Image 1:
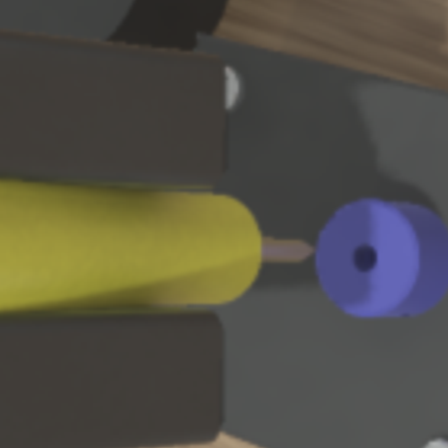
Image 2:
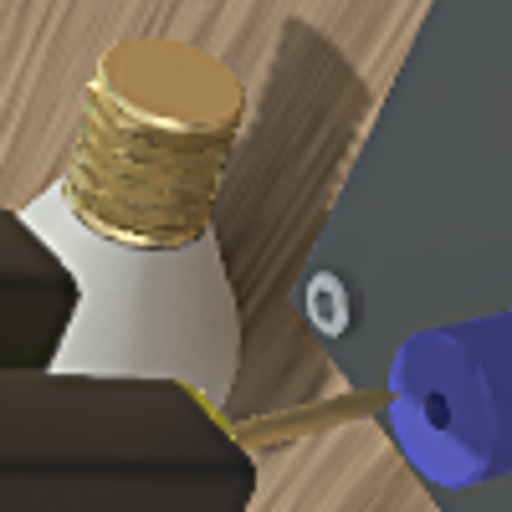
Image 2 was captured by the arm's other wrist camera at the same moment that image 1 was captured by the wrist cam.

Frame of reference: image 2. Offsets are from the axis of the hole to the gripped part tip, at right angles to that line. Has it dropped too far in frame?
No
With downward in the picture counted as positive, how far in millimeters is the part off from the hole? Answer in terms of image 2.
-1.8 mm
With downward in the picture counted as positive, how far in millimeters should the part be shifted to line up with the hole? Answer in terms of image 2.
+1.8 mm
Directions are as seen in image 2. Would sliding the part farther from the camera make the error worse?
No
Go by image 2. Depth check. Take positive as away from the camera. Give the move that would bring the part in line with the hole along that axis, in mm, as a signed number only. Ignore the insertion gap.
+2.5
